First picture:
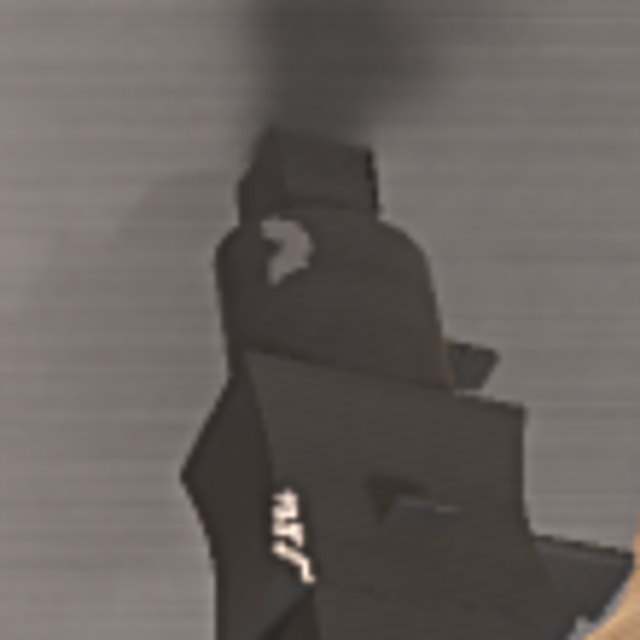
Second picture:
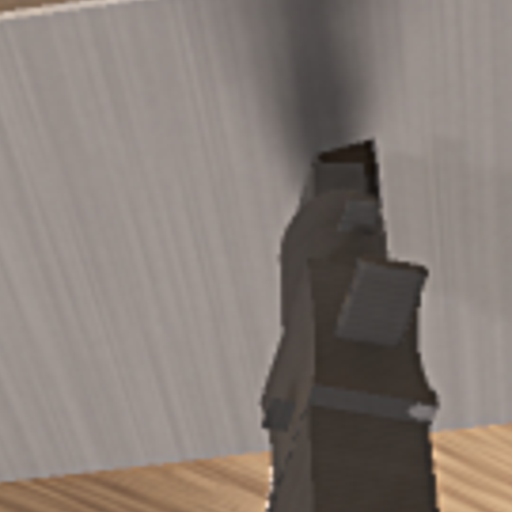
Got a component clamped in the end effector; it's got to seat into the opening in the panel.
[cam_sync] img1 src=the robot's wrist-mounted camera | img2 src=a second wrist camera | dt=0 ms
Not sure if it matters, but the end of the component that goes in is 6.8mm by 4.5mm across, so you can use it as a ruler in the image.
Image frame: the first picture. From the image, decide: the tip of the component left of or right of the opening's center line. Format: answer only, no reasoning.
Left
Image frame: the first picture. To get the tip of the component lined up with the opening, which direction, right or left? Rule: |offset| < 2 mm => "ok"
ok
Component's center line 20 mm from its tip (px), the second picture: (338, 339)
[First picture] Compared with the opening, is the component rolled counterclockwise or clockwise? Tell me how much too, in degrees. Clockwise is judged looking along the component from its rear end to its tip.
22 degrees clockwise
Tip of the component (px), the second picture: (328, 189)
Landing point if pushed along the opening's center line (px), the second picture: (328, 185)
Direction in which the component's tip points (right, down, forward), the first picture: [-0.11, -0.81, 0.57]
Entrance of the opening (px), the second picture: (348, 176)
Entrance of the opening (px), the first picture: (317, 185)
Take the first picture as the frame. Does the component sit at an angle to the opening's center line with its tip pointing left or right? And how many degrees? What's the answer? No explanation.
7 degrees left
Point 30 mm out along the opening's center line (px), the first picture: (318, 608)
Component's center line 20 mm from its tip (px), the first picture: (351, 434)
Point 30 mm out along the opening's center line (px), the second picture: (374, 444)
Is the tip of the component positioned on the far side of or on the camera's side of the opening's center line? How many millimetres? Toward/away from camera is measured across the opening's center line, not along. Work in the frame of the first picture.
1.9 mm to the camera's side
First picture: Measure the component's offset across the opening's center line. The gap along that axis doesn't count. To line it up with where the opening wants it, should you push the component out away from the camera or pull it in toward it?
Push out
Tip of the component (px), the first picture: (305, 166)
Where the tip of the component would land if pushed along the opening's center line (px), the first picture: (305, 160)
